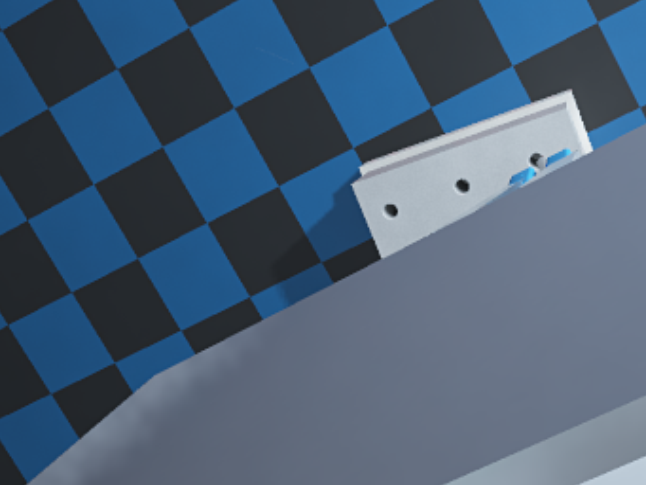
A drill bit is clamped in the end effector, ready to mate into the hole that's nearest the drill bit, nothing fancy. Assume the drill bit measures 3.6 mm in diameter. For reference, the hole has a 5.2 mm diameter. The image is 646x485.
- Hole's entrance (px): (536, 161)
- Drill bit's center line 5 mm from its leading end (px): (543, 165)
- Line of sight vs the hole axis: 13.2°
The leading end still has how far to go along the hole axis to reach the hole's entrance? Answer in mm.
Can't tell exactly from nearly end-on: roughly 0 to 23 mm. A look from the side would help.
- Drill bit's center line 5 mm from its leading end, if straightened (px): (541, 166)
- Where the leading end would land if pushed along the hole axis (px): (544, 152)
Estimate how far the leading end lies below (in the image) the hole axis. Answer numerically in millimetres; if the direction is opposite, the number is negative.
-3
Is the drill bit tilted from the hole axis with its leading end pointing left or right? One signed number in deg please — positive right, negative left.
-5.6
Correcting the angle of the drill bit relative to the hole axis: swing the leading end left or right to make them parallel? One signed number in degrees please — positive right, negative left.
5.6
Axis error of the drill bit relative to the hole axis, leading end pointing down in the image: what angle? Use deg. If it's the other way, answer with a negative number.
3.4
